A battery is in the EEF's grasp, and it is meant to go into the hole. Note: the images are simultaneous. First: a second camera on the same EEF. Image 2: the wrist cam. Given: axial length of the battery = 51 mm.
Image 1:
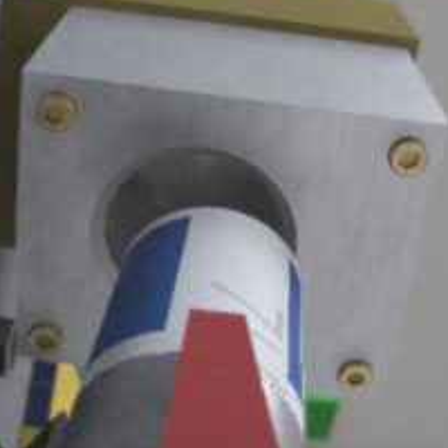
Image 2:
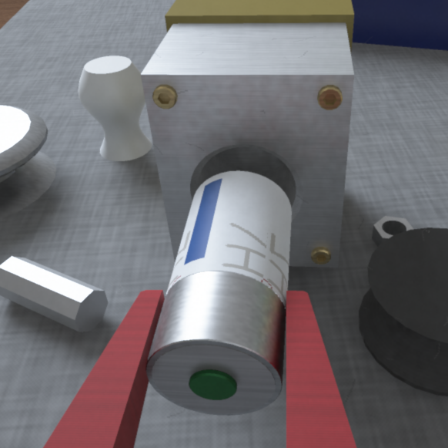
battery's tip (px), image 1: [210, 287]
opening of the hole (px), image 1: [192, 242]
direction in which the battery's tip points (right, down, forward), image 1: [0.06, -0.32, 0.95]
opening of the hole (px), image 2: [246, 193]
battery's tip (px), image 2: [242, 210]
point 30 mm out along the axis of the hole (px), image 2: [233, 267]
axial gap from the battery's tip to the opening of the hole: 12 mm
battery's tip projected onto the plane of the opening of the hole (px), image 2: [246, 184]
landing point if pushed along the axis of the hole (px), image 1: [213, 245]
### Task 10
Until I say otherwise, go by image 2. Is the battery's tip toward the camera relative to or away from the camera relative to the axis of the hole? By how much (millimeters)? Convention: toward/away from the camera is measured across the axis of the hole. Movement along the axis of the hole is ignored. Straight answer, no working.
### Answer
toward, 3 mm
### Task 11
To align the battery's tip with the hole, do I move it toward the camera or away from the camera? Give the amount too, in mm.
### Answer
away, 3 mm
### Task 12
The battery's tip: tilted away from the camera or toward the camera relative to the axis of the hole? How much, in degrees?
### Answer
toward, 3°
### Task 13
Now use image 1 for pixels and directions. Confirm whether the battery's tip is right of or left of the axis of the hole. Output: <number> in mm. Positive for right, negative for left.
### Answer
3
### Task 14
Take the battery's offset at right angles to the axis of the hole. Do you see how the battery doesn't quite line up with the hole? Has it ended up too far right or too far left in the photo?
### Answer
It's ended up too far right.
